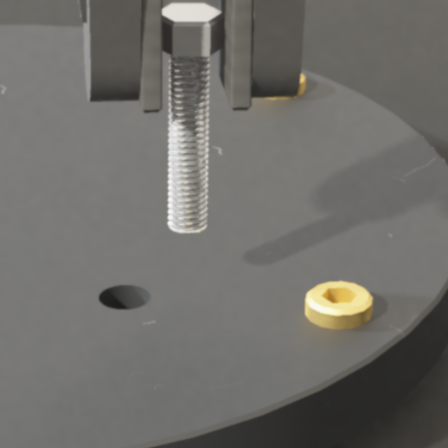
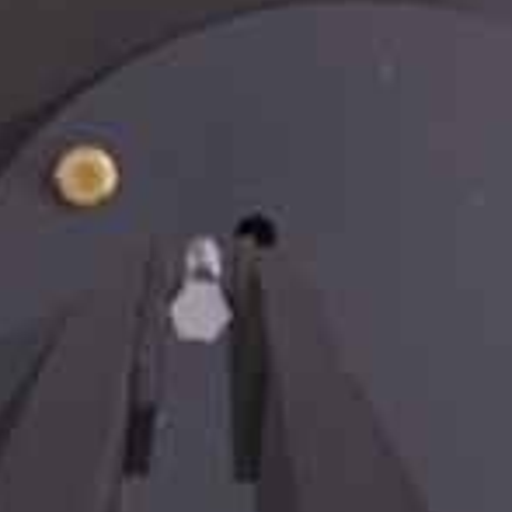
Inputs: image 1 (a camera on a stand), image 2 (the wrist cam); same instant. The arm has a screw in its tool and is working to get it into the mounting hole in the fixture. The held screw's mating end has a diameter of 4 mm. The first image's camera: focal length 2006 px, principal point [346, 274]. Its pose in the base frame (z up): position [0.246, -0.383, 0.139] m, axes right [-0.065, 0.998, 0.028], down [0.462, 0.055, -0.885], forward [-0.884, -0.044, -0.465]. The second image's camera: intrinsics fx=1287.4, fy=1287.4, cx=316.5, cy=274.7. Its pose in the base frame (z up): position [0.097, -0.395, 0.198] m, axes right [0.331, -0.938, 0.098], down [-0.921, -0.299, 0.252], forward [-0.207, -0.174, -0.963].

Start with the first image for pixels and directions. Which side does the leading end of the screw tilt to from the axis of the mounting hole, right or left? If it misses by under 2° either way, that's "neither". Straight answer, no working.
neither

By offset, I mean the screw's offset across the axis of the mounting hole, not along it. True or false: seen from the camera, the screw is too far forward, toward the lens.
False

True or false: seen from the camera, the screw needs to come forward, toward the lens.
True

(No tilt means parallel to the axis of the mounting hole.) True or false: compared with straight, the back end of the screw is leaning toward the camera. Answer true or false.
false

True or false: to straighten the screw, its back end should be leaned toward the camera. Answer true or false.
true
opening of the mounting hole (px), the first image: [124, 297]
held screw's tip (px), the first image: [187, 226]
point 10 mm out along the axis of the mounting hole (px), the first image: [122, 209]
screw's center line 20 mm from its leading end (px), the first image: [189, 40]
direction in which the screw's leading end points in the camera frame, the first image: [-0.04, 0.90, 0.43]
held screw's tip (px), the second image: [201, 253]
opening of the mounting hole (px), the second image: [255, 235]
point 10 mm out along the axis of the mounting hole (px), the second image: [259, 254]
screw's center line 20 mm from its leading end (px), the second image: [199, 304]
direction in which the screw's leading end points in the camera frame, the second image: [-0.07, -0.28, 0.96]
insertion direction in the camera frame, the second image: [-0.10, -0.25, 0.96]
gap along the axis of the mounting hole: 7.2 mm
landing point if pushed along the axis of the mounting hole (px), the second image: [201, 240]
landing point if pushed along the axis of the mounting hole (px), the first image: [188, 288]

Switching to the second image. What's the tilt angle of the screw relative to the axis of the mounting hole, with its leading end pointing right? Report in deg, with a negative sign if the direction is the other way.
1

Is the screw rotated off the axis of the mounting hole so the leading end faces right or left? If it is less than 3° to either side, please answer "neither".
neither
